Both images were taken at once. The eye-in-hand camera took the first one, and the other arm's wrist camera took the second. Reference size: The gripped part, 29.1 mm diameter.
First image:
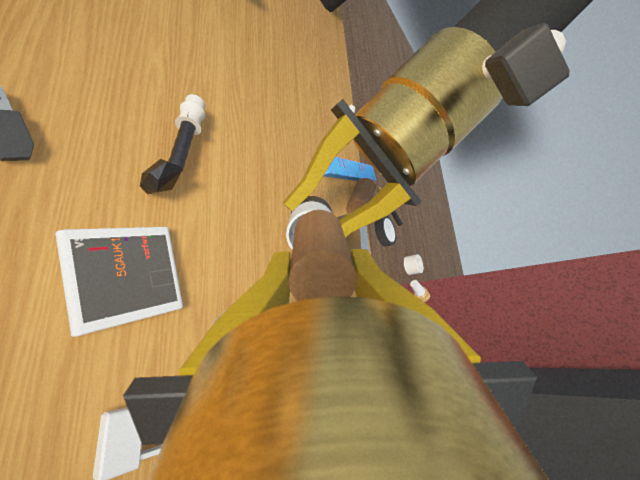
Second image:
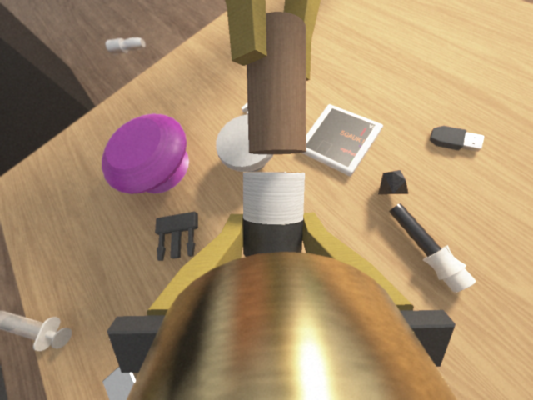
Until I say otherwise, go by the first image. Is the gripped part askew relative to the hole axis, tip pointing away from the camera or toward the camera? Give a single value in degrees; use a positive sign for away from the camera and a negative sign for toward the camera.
-3
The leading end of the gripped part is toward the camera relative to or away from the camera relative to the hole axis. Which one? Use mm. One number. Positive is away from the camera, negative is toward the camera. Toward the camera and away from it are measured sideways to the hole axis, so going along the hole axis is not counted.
-5.0
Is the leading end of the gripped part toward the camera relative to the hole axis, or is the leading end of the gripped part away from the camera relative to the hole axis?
toward
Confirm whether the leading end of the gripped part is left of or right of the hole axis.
right
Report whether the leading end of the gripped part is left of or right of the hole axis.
right
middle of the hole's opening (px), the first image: (312, 235)
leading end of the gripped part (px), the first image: (318, 232)
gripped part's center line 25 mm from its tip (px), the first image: (320, 249)
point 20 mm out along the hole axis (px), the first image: (312, 246)
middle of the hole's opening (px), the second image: (273, 172)
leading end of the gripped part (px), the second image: (277, 152)
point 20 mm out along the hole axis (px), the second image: (274, 134)
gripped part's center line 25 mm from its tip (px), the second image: (276, 101)
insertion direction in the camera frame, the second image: [-0.01, 0.99, 0.13]
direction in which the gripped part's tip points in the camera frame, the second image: [0.02, 0.99, 0.11]
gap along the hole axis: 10.4 mm
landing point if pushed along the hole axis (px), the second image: (276, 173)
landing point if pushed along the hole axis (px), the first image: (318, 227)
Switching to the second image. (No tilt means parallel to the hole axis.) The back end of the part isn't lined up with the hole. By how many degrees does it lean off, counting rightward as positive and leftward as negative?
-2°
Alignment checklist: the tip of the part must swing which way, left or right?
left
